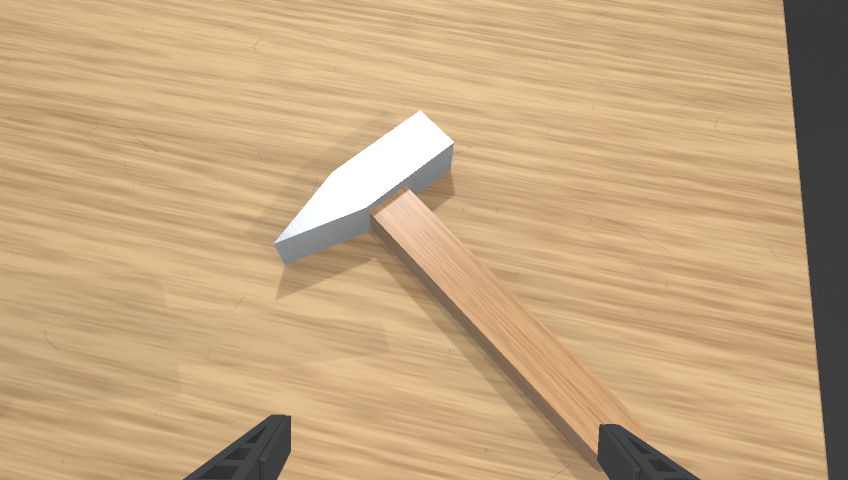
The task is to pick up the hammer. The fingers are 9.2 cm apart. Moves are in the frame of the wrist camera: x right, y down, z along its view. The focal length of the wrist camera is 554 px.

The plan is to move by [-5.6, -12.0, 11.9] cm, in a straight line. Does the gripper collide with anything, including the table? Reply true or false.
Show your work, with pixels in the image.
Path of the gripper's tip: [445, 437] to [327, 122]
Height above the table: 10.1 cm to 4.2 cm
Nothing is in the way.
Answer: false

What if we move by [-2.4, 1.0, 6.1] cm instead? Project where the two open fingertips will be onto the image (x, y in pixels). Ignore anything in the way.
[269, 404] and [493, 411]

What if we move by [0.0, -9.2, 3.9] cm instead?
[316, 146] and [564, 155]

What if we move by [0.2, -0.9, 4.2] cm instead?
[324, 370] and [568, 377]

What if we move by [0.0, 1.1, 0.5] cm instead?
[295, 462] and [592, 470]

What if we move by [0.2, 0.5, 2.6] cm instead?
[315, 422] and [580, 429]
